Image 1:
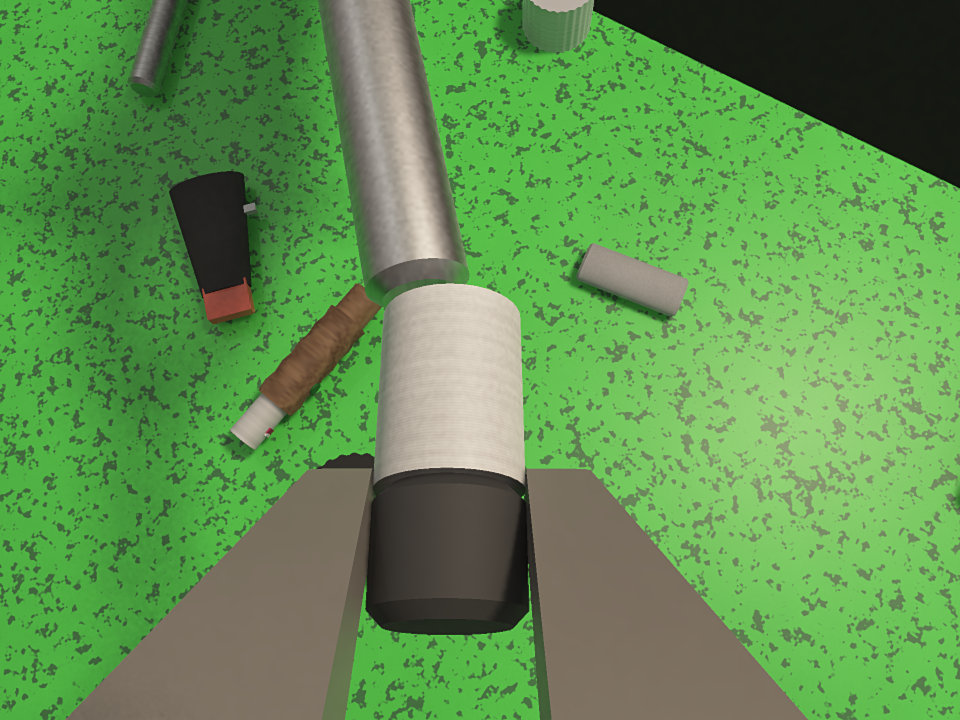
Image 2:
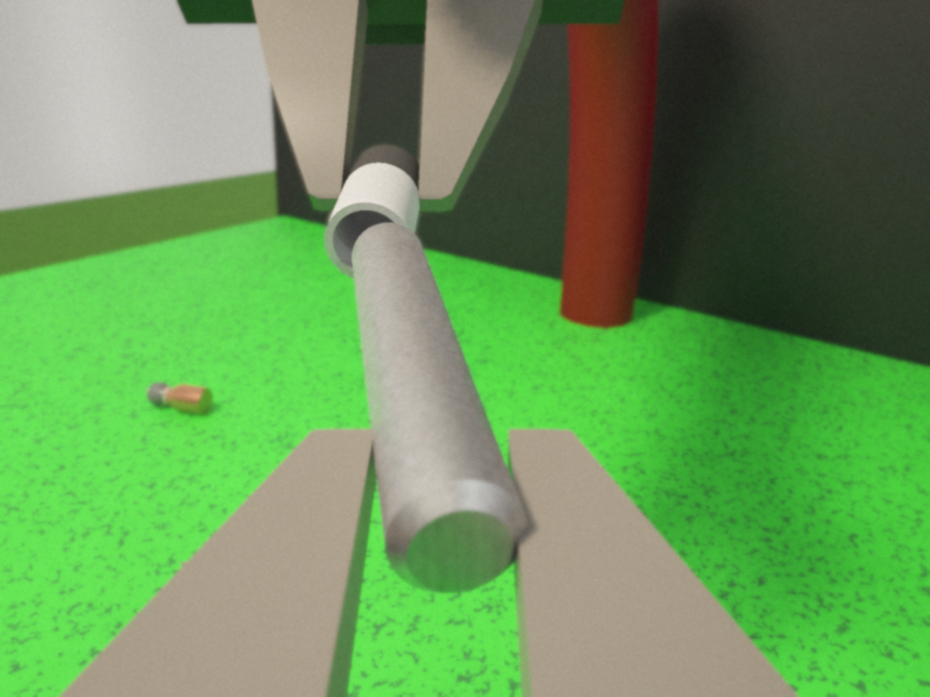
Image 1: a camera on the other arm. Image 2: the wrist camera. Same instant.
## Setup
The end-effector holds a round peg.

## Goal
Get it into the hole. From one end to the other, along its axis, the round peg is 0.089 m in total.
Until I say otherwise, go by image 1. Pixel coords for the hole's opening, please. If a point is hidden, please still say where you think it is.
(452, 320)
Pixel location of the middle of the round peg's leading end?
(420, 297)
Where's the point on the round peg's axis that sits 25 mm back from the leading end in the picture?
(391, 147)
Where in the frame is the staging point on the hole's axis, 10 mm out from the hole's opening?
(453, 258)
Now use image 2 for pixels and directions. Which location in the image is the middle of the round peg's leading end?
(387, 254)
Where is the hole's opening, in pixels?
(368, 243)
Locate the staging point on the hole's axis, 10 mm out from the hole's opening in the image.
(361, 264)
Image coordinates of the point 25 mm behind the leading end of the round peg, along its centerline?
(398, 301)
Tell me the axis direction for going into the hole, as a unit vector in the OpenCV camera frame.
[0.03, -0.54, 0.84]
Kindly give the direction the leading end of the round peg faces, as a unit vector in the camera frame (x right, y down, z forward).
[-0.17, -0.44, 0.88]
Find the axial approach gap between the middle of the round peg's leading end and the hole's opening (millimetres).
4
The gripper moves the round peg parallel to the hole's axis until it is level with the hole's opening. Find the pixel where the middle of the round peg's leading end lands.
(389, 246)
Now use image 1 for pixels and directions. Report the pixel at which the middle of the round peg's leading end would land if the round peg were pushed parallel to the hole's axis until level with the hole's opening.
(419, 322)
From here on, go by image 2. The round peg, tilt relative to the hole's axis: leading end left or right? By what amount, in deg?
9 degrees left
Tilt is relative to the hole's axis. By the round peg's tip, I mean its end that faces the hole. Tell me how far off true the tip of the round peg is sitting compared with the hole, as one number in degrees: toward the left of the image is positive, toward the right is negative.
9°
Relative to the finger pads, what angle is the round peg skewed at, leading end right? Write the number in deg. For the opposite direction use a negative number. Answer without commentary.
-10
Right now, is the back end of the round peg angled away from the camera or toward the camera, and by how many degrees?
Toward the camera, 9 degrees
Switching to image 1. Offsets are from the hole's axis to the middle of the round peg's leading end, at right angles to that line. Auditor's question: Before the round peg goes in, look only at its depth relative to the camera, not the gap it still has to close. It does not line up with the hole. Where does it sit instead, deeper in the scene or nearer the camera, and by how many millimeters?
Deeper in the scene, 1 mm
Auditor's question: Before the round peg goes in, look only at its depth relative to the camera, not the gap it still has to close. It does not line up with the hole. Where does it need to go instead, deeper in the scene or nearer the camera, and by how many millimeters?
Nearer the camera, 1 mm
